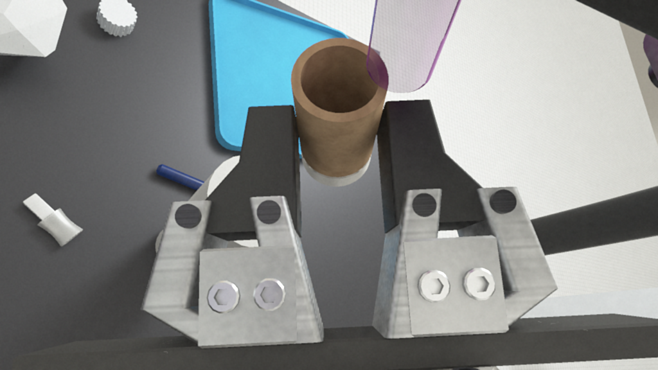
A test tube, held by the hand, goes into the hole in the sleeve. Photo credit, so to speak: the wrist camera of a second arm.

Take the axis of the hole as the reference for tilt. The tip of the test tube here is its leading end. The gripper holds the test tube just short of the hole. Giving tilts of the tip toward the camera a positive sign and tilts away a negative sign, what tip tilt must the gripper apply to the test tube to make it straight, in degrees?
-1.6°

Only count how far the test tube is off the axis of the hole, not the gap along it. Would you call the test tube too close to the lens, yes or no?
No

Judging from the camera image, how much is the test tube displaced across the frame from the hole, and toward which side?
11 mm toward the right

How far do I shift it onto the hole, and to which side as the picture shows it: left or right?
11 mm to the left
